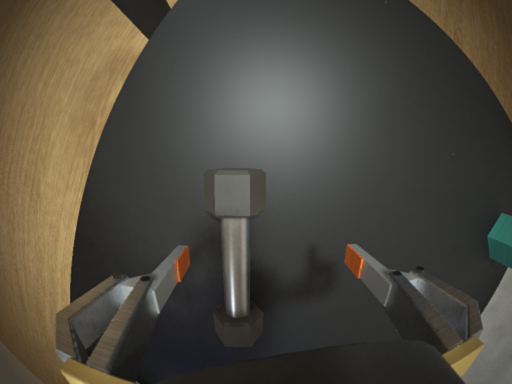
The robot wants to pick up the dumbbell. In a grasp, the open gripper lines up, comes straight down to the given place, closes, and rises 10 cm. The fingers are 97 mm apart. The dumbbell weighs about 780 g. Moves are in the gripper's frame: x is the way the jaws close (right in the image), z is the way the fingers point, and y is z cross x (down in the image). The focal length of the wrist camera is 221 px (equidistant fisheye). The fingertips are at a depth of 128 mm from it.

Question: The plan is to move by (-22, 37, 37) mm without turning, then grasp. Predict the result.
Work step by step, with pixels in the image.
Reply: Open fingertips: (179, 274) and (296, 276)
Their height above the table: 40 mm
Way in: clear.
Between the pads: nothing. They close 6 mm short of it.
Answer: The fingers miss it, and close on air.

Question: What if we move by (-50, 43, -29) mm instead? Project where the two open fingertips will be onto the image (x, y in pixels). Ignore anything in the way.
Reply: (115, 324) and (267, 342)

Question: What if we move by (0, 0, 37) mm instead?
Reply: (202, 234) and (327, 234)

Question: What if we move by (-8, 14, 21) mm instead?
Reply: (187, 259) and (321, 259)

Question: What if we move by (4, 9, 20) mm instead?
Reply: (204, 255) and (339, 253)

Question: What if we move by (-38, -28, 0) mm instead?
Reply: (130, 208) and (289, 211)

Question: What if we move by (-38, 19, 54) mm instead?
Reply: (166, 246) and (276, 249)

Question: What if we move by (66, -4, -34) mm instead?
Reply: (312, 279) and (453, 256)

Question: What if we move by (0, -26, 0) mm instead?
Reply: (186, 214) and (350, 214)
